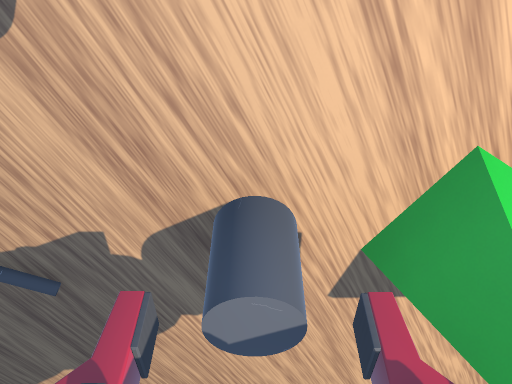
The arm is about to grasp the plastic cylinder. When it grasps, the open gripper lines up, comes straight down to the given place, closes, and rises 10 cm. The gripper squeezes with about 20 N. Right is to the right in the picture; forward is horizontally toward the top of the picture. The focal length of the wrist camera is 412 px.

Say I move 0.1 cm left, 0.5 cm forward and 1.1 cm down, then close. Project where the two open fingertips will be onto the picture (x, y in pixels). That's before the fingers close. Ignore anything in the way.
[158, 268] and [349, 268]

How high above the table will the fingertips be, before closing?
2.7 cm

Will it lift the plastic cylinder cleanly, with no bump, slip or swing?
Yes.
